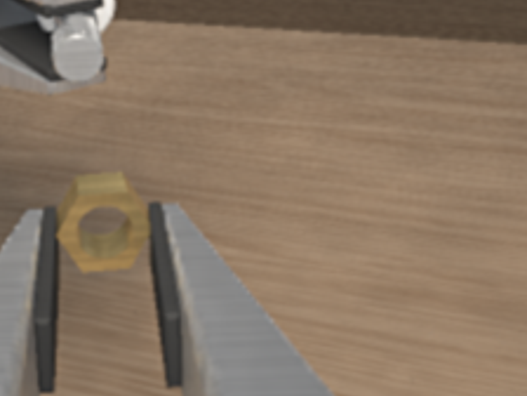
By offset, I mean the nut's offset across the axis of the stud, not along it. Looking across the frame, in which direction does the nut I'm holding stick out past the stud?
To the right.

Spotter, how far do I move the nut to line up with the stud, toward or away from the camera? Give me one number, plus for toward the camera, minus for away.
+25 mm

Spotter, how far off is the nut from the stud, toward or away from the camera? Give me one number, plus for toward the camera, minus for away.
-25 mm

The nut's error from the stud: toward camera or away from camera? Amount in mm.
Away from camera, 25 mm.
